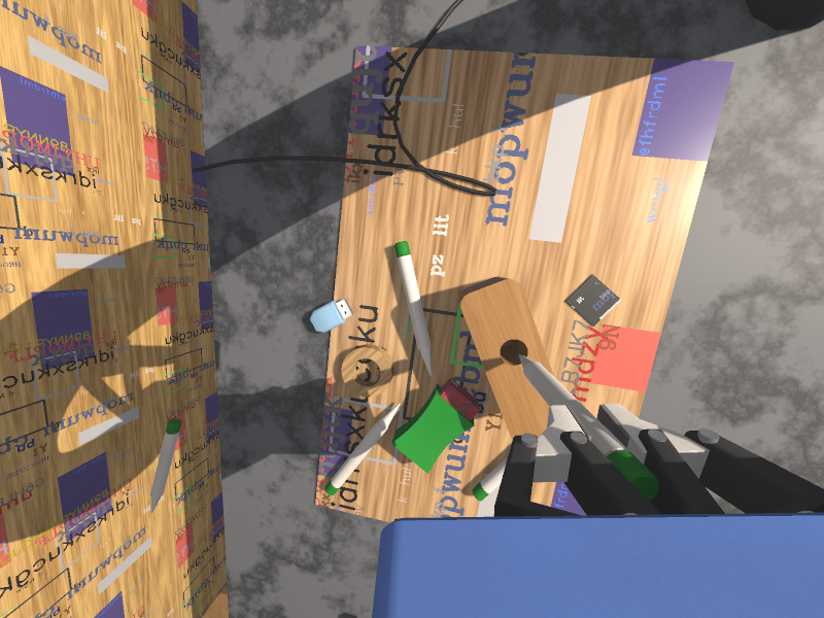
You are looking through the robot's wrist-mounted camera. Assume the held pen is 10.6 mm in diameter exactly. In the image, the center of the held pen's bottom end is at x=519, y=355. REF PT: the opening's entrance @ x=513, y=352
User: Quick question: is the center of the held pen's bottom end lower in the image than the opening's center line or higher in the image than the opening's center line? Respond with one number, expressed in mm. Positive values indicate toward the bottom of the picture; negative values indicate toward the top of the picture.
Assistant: 1.5
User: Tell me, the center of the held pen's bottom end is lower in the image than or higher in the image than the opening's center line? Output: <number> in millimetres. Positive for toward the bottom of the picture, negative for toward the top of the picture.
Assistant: 1.5
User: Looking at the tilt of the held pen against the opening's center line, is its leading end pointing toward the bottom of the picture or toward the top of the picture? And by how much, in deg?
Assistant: Up, 3.6°
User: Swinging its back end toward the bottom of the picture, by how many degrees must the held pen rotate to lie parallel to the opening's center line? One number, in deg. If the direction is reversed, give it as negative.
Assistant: -3.6
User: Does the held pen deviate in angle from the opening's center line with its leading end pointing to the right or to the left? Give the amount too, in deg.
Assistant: Left, 5.7°
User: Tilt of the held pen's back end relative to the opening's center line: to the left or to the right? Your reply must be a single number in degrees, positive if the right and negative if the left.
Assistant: 5.7
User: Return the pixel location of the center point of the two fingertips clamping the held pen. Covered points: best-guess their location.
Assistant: x=582, y=417
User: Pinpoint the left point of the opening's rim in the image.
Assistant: x=499, y=351
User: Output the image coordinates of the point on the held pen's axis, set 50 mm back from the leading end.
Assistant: x=554, y=393
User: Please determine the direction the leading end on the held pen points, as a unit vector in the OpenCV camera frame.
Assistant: [0.04, -0.21, 0.98]
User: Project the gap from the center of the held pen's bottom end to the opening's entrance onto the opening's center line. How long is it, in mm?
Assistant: 0.4 mm
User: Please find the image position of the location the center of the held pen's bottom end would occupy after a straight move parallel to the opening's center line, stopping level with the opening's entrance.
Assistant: x=519, y=354
